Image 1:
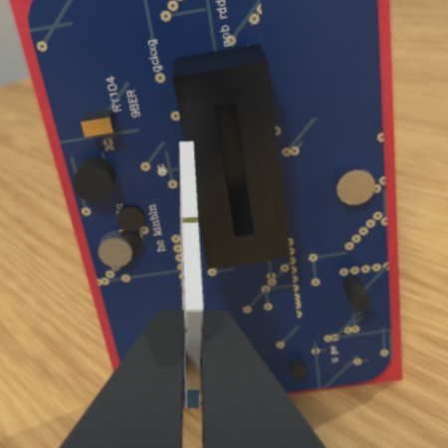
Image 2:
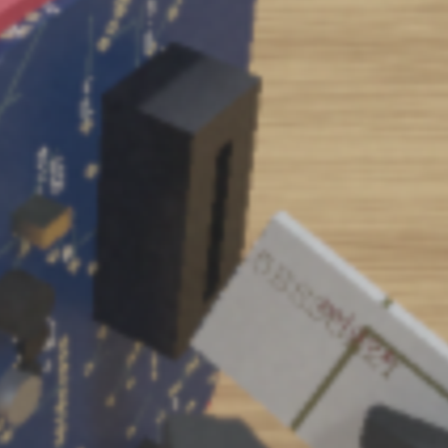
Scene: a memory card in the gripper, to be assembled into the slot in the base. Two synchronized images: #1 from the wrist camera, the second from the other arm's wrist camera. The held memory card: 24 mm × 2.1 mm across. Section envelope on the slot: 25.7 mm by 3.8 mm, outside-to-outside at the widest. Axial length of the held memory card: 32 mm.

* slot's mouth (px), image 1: (235, 173)
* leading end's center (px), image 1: (186, 196)
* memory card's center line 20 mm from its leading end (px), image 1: (190, 292)
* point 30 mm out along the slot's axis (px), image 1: (248, 259)
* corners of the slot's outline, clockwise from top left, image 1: (213, 105), (235, 102), (254, 234), (234, 237)
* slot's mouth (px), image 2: (217, 223)
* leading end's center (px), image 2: (233, 278)
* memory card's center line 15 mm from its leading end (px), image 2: (327, 356)
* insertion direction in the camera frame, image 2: [-0.77, -0.36, 0.52]
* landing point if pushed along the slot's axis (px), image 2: (181, 252)
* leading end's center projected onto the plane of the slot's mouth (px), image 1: (186, 177)

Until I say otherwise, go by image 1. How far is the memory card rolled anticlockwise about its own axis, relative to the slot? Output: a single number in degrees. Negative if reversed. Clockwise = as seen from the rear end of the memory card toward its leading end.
-10

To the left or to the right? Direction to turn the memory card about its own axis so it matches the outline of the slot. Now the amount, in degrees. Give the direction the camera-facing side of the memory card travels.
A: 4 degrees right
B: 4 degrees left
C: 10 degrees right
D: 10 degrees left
D

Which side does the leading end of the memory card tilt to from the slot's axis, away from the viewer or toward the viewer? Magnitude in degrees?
19 degrees toward

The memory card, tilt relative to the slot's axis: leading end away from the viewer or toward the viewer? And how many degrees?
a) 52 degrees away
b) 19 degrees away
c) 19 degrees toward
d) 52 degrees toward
c

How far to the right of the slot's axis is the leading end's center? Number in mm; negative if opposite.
-8.7

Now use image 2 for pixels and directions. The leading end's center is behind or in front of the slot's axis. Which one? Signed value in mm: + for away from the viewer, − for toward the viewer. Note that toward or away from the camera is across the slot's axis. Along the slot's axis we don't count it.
-6.7

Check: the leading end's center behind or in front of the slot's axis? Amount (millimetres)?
6.7 mm in front
